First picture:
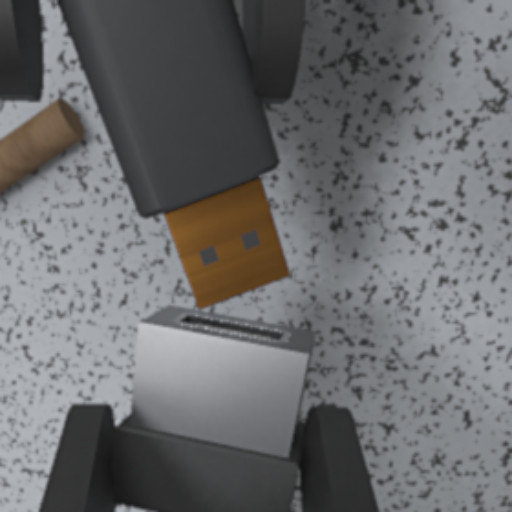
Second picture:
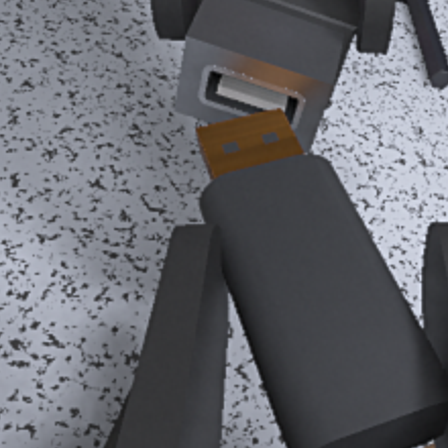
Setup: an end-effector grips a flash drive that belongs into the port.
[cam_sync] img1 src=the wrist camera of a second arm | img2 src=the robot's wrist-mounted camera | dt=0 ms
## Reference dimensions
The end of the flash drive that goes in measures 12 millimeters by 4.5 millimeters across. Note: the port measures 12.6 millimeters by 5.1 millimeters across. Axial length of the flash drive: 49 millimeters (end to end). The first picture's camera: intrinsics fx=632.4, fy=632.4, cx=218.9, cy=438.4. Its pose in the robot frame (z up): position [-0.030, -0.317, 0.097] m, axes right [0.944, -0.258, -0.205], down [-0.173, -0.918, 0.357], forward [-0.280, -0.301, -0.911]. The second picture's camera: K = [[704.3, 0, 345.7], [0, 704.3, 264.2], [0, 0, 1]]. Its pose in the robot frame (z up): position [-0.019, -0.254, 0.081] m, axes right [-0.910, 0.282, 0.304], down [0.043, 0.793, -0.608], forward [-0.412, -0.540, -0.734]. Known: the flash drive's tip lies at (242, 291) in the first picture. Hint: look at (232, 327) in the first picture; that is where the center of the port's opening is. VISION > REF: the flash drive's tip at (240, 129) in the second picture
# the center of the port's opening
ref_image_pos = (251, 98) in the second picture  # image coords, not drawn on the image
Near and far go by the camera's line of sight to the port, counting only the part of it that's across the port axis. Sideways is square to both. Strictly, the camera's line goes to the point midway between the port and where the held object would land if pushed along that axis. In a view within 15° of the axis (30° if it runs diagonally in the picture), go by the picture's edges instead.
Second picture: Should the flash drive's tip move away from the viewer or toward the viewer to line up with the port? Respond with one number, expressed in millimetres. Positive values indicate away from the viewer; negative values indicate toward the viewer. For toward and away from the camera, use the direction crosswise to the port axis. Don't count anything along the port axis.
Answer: -2.3
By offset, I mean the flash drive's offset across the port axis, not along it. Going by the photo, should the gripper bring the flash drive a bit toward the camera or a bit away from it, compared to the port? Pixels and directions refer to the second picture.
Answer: A bit toward the camera, 2.3 mm.
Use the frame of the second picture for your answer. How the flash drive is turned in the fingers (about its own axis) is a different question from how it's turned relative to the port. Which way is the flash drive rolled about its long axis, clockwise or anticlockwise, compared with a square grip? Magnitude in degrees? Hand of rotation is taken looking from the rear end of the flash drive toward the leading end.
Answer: Anticlockwise, 0.5 degrees
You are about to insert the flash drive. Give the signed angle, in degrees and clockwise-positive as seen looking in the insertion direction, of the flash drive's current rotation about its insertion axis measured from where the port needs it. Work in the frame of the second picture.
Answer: -17.6°
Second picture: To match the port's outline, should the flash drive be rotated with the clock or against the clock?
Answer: with
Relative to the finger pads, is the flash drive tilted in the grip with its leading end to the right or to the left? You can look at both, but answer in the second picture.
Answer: Left
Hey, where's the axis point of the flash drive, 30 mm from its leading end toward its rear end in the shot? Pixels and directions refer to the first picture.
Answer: (153, 24)
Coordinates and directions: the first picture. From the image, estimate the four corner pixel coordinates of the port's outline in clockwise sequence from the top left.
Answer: (178, 322), (188, 314), (284, 332), (279, 341)
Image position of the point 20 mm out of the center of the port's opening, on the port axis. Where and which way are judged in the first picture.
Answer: (258, 152)
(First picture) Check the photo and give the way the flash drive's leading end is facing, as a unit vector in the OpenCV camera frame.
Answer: [0.33, 0.87, 0.37]
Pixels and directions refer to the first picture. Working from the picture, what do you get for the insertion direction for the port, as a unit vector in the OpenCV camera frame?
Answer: [-0.14, 0.91, 0.39]
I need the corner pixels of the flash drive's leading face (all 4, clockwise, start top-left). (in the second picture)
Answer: (194, 126), (281, 106), (283, 131), (199, 152)
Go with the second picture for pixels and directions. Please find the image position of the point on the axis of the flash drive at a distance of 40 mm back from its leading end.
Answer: (347, 366)
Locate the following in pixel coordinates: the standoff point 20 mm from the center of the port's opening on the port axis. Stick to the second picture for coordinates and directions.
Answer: (219, 197)
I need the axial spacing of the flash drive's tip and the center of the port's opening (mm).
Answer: 4.2 mm
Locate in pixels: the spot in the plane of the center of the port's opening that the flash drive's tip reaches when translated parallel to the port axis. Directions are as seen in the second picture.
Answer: (246, 110)
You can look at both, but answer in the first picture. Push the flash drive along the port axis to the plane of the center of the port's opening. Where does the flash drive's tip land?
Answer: (237, 324)
